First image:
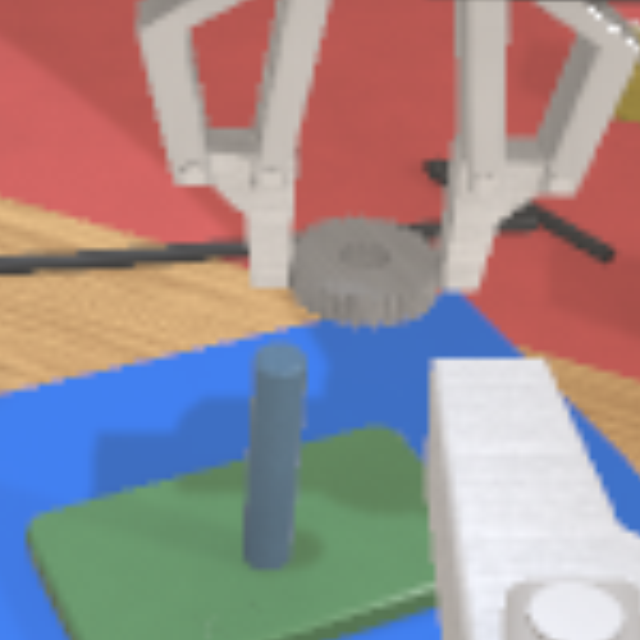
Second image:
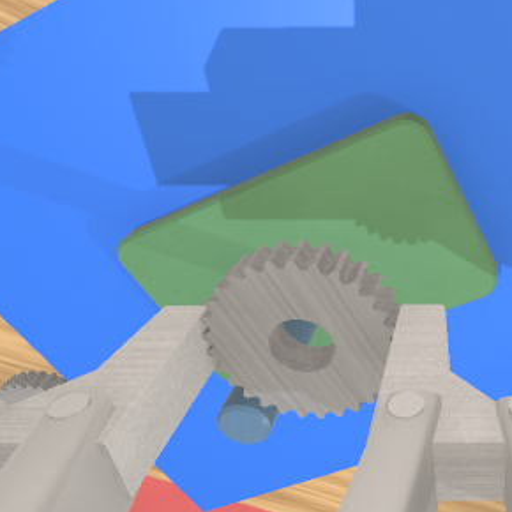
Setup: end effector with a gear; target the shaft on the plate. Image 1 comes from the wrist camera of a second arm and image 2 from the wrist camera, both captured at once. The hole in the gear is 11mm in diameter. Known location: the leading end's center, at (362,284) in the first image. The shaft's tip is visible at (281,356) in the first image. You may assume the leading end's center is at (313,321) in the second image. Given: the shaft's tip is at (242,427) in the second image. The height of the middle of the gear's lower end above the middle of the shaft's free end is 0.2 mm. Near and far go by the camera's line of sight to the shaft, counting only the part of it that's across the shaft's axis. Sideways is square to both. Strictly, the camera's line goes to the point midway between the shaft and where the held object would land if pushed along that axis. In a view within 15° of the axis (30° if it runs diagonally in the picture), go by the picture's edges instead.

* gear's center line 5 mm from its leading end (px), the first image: (364,264)
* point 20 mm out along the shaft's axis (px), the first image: (287,270)
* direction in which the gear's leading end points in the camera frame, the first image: [-0.07, 0.82, 0.56]
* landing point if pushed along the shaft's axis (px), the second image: (313,321)
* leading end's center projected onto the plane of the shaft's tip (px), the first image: (362,284)

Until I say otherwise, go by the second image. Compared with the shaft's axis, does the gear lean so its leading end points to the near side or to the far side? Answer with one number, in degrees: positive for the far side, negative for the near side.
0

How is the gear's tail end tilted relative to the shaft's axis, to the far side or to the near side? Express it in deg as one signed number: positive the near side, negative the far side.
0

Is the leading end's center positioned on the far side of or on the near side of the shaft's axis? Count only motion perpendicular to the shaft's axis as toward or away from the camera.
near side

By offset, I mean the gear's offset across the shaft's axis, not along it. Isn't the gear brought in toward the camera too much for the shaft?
Yes

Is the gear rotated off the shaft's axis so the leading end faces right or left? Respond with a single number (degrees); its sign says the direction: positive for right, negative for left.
0
